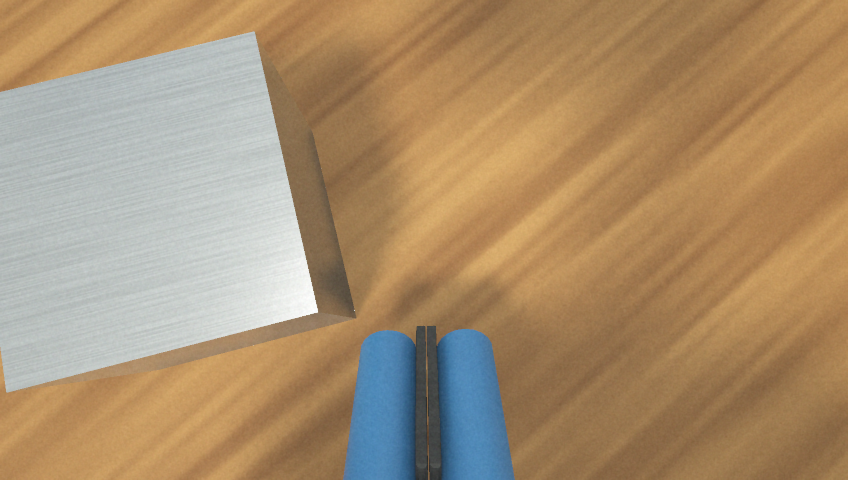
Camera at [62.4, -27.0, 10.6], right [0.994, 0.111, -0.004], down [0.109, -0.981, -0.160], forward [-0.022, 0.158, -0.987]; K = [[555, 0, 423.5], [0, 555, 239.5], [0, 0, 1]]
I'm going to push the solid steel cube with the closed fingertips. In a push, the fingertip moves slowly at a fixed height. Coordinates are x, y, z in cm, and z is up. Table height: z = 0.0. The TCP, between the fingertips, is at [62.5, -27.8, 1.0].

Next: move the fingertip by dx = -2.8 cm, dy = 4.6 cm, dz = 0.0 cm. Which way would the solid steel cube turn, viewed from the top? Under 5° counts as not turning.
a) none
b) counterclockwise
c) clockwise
b

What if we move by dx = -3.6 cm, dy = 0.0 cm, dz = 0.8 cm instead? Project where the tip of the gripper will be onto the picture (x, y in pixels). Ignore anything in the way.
[198, 357]

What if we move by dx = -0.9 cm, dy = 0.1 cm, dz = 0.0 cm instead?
[372, 368]
